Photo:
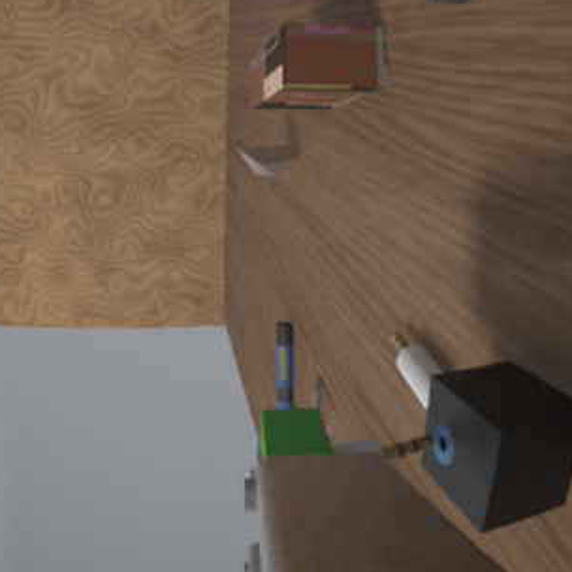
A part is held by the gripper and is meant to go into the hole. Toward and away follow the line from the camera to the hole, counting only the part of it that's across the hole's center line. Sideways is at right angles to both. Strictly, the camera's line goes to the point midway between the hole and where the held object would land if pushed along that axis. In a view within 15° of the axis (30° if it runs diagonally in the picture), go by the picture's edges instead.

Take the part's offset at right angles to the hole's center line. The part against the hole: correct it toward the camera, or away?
toward the camera

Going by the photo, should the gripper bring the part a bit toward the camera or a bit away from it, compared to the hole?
A bit toward the camera, 2.3 mm.

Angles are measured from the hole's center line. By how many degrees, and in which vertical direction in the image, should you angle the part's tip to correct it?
6° down

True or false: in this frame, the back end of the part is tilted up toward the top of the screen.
False

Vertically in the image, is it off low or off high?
High

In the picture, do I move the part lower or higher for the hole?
Move it lower in the picture.

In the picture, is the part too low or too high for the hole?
It's too high in the picture.
